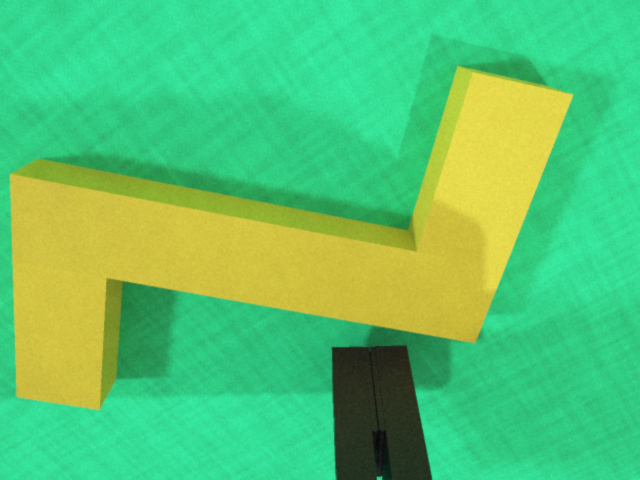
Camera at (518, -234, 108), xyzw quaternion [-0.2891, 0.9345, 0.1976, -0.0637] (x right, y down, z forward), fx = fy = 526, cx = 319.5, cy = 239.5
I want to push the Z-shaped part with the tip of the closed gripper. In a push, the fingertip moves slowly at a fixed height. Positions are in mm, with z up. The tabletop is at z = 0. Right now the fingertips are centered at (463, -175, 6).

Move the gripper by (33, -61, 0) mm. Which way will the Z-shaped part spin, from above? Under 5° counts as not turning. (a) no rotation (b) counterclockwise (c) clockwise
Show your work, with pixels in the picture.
The push goes from (368, 370) to (422, 70).
In the picture, it goes mostly up.
The center of mass is at (262, 253).
The push's line passes right of the center of mass.
Pushing up, right of the center of mass, turns it counterclockwise.
Answer: b

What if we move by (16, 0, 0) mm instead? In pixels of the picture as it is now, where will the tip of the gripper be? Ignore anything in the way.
(311, 338)
